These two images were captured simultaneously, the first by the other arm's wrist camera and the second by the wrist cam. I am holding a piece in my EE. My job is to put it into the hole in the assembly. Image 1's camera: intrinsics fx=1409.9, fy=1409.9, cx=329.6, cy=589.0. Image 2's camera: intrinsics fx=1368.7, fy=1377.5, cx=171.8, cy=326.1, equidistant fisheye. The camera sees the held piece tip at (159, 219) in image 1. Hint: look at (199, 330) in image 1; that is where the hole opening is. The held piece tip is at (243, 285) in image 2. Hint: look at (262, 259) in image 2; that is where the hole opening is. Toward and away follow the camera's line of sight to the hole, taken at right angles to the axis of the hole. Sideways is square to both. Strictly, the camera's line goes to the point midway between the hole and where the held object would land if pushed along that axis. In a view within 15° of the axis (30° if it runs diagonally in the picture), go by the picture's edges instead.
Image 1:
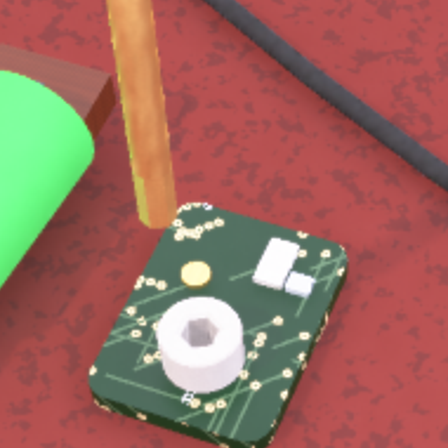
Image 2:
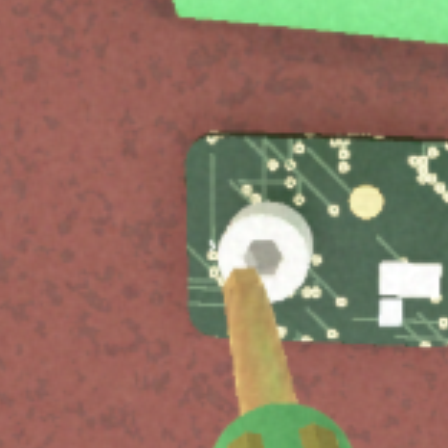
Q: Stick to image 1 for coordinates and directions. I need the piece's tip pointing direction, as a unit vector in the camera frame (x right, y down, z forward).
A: [0.02, 0.61, 0.79]

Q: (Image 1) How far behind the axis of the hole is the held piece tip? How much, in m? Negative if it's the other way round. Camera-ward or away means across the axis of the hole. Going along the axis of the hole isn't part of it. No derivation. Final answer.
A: 0.0029

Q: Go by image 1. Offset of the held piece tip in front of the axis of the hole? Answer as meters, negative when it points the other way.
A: -0.0029

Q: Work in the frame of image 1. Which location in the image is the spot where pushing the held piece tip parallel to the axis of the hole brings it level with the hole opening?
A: (176, 320)

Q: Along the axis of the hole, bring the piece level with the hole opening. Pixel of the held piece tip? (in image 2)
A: (266, 232)

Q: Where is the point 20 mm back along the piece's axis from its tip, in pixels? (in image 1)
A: (144, 110)

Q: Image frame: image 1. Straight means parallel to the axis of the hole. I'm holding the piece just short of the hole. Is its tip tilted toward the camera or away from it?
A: Toward the camera.

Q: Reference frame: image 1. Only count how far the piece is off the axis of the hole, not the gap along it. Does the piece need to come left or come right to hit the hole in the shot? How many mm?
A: Right, 3.7 mm

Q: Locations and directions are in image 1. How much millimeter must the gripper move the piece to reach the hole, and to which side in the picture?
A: 3.7 mm to the right

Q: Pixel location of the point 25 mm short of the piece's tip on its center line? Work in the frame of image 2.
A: (253, 333)

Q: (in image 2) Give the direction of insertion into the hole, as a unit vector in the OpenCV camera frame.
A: [0.19, -0.35, 0.92]

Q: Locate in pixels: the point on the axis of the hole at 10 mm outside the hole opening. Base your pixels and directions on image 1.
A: (193, 295)
